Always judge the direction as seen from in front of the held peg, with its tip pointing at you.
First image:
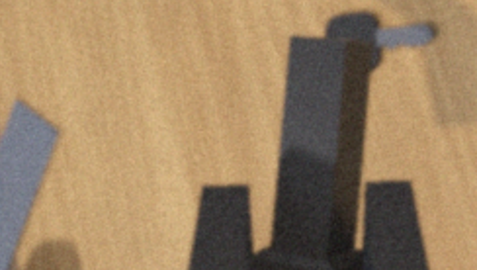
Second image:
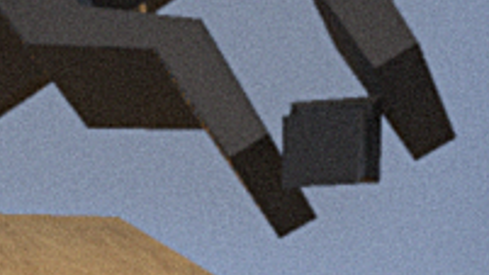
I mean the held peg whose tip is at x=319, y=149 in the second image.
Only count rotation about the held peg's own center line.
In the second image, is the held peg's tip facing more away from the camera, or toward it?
Toward

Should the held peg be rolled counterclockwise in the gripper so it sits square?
Yes
